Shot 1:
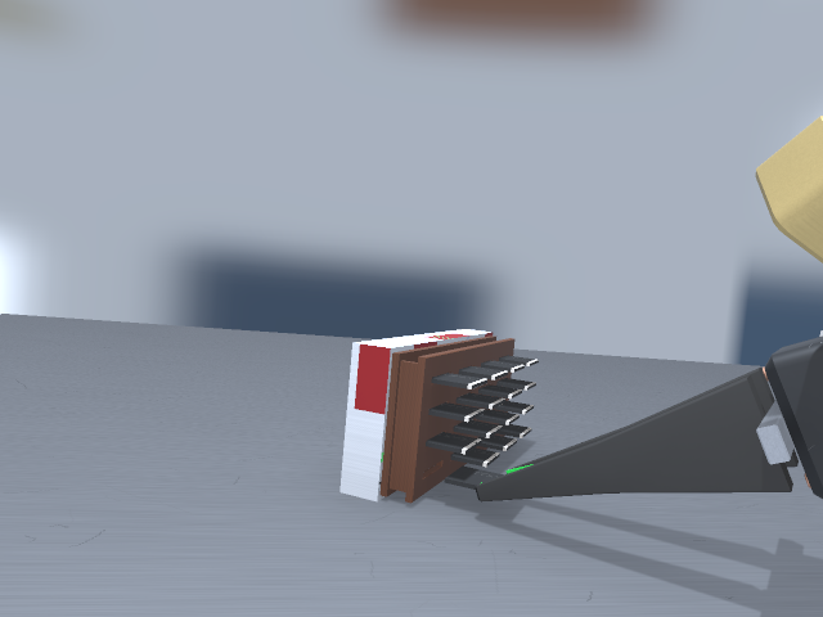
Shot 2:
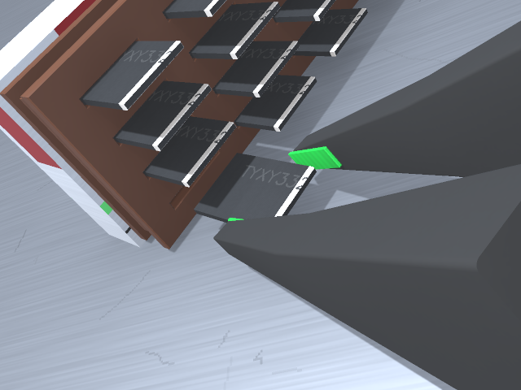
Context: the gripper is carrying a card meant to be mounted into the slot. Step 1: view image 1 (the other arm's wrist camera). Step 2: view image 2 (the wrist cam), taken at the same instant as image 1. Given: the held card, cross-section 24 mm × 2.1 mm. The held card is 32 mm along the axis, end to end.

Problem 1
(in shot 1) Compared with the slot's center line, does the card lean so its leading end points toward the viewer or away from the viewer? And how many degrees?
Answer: 0°

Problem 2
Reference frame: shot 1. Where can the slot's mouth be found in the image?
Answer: (433, 469)

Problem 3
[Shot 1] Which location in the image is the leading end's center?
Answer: (453, 473)

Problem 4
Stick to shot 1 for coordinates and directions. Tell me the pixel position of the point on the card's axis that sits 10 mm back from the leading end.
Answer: (473, 478)

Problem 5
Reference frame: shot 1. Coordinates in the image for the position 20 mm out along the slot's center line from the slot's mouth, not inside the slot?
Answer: (472, 478)

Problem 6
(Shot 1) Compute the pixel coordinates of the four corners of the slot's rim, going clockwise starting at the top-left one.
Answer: (423, 472), (442, 460), (442, 466), (422, 478)

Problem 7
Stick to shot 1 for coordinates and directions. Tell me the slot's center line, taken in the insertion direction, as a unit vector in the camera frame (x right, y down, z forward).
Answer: [-0.91, -0.10, 0.41]

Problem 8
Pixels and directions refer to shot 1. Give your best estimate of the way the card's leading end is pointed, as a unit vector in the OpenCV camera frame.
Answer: [-0.91, -0.10, 0.40]

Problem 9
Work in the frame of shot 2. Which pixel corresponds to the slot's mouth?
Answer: (195, 177)

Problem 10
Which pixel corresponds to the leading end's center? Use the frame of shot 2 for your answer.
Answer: (217, 182)

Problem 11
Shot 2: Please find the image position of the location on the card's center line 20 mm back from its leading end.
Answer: (262, 193)

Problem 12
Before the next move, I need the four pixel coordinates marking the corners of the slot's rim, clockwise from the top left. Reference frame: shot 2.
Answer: (214, 146), (219, 152), (175, 208), (170, 203)

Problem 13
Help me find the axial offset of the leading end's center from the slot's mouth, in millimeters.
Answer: 10

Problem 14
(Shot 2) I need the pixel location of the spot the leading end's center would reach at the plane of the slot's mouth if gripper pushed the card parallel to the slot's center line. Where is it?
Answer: (195, 177)

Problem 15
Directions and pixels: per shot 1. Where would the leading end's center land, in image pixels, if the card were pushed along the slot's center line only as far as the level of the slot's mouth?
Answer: (433, 469)
